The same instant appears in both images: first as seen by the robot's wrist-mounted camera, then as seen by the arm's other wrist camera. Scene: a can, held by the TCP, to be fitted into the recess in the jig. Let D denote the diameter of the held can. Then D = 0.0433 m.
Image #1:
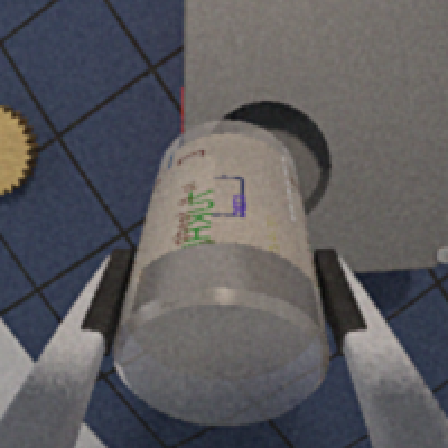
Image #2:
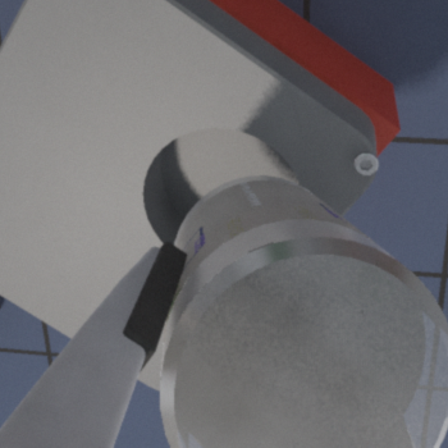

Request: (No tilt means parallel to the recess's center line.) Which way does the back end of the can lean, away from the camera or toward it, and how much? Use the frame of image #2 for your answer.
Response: Toward the camera, 22.1 degrees.
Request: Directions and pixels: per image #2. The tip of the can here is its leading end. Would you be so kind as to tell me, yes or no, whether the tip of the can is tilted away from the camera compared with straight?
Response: Yes
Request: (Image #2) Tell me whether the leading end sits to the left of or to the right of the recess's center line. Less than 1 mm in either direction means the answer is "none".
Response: right
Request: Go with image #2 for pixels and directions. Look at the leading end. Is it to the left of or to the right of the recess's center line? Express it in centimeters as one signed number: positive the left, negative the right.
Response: -1.37
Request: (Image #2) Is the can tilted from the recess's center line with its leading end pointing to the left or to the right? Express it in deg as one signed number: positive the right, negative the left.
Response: -7.9
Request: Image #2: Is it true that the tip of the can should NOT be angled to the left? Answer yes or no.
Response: yes
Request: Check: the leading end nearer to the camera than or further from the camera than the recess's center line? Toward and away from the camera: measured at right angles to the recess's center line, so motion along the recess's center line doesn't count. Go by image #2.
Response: further
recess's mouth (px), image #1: (266, 166)
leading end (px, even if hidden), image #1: (227, 180)
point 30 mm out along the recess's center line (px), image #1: (274, 176)
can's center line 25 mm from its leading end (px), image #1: (226, 226)
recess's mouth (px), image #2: (222, 204)
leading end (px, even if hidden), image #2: (258, 258)
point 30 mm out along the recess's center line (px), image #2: (198, 263)
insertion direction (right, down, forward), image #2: [0.12, -0.38, 0.92]
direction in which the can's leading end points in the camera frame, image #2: [-0.13, -0.07, 0.99]
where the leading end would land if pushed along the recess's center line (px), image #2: (267, 224)
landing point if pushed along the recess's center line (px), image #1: (227, 174)
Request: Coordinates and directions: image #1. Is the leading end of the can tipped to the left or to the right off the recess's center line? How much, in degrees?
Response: 0.9° right
